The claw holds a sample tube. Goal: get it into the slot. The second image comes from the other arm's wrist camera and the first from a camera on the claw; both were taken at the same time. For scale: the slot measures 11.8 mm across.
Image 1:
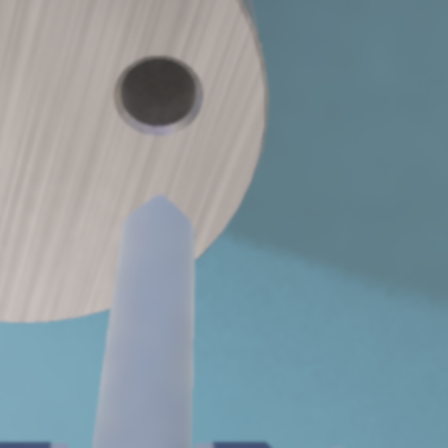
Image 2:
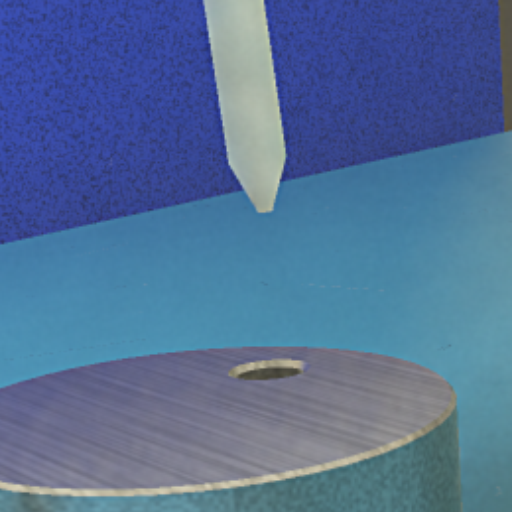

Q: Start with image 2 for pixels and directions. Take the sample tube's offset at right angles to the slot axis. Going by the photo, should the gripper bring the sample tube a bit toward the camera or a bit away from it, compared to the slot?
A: A bit away from the camera, 1 mm.

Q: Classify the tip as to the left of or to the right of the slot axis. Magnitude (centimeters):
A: Right, 0.2 cm
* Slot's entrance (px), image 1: (158, 96)
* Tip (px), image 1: (160, 202)
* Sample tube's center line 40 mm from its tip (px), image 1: (145, 403)
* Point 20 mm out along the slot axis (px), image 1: (159, 163)
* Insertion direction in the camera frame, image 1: [0.02, -0.53, 0.84]
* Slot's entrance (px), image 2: (269, 369)
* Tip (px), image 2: (265, 211)
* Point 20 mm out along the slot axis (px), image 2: (259, 252)
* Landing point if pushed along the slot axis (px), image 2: (278, 370)
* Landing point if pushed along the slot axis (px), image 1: (159, 107)
